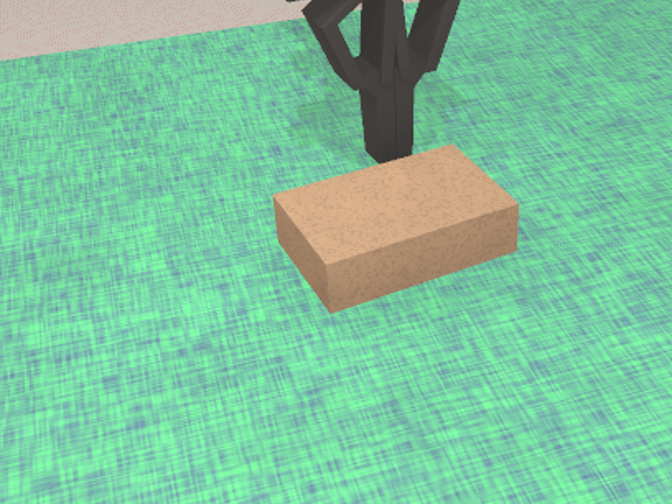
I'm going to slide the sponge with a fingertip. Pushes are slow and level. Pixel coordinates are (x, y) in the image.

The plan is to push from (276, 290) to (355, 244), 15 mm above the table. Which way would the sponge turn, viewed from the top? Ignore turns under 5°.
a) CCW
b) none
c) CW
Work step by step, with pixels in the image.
In the image, it goes mostly right.
The center of mass is at (395, 223).
The push's line passes through the center of mass.
Pushing right, through the center of mass, slides it with almost no turn.
Answer: b
